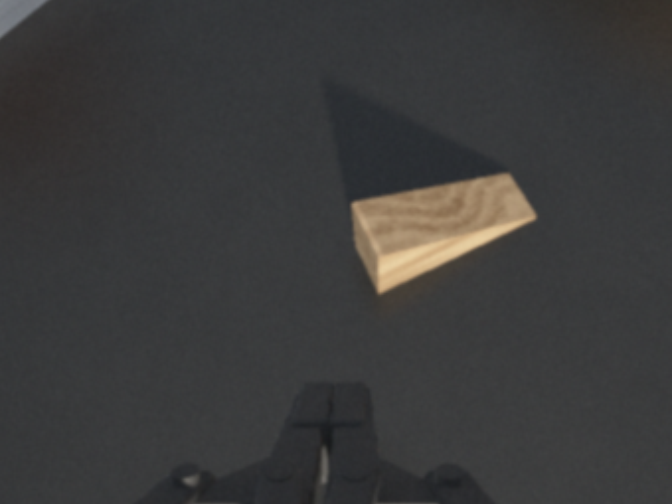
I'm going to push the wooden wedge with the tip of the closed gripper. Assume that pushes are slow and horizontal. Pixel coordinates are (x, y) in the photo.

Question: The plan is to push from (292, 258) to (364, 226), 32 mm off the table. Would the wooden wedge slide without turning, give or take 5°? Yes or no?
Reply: Yes
